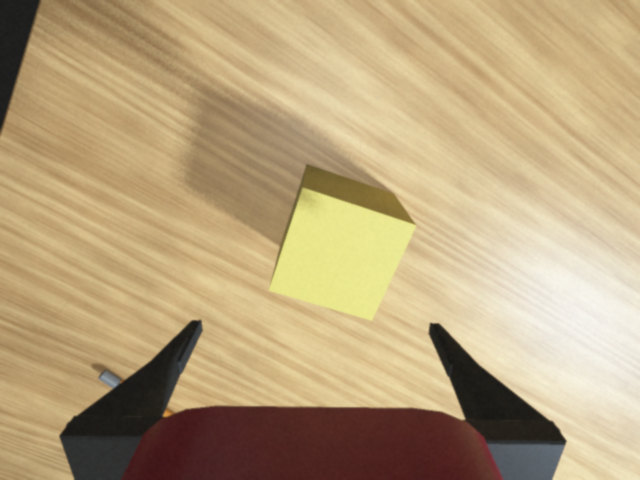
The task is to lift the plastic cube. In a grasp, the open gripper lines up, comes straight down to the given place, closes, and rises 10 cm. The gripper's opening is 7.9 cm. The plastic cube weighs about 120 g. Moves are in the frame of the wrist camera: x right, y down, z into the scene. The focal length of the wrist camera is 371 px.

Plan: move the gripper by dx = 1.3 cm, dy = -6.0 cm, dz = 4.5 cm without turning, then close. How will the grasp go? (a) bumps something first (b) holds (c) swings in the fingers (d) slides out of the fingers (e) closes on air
d

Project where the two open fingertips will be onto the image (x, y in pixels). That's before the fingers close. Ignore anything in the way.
(260, 175) and (427, 177)

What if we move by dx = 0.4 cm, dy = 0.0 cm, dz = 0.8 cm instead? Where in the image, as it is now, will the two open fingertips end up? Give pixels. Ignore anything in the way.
(219, 319) and (432, 322)

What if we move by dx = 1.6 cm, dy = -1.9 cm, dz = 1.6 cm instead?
(256, 267) and (457, 270)

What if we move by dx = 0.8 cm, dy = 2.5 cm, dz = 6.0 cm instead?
(256, 346) and (411, 348)
